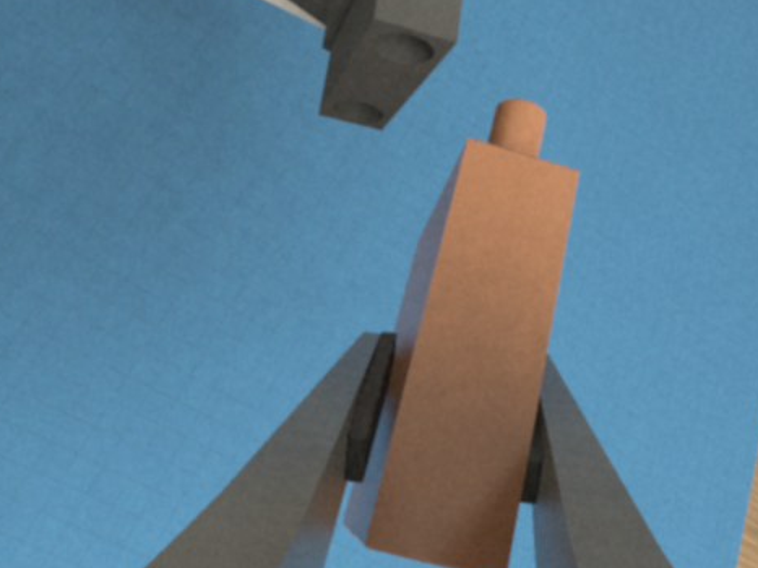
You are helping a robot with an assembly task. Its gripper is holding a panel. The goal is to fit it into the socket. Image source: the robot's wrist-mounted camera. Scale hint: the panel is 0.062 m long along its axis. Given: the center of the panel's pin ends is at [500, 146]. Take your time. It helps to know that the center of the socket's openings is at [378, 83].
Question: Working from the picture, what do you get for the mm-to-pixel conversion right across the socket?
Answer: 6.5

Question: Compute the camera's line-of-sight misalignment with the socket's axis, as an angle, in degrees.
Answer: 65 degrees

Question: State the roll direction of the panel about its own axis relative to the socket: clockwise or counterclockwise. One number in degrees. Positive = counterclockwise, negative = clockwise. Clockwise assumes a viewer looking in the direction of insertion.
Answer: 11

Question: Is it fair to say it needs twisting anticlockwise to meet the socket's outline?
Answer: No

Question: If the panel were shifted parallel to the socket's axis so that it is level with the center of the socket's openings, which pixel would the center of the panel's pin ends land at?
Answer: [502, 124]

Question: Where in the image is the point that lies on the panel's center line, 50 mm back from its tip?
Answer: [428, 456]

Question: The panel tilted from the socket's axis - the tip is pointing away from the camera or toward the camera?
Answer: Away

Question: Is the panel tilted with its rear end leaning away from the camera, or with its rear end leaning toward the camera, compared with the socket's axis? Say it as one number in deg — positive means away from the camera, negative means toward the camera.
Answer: -6

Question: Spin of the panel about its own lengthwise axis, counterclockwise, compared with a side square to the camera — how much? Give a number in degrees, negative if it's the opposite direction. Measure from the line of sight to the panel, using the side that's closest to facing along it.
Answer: -8

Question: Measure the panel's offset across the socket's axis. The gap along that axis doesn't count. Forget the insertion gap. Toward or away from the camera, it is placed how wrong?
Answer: Too far away from the camera

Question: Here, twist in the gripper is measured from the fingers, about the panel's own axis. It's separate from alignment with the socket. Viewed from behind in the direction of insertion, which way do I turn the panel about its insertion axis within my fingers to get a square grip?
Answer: Anticlockwise

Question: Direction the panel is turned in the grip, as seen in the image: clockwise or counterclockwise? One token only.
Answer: clockwise

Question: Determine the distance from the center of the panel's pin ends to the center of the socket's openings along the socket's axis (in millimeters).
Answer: 4 mm

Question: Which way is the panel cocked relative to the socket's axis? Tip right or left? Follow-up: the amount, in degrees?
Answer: Right, 7 degrees

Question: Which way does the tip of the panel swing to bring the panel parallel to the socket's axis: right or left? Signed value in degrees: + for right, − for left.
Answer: -7

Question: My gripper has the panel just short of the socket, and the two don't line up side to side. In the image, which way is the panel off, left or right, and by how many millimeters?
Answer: Right, 21 mm

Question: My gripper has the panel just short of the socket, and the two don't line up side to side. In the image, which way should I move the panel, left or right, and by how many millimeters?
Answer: Left, 21 mm
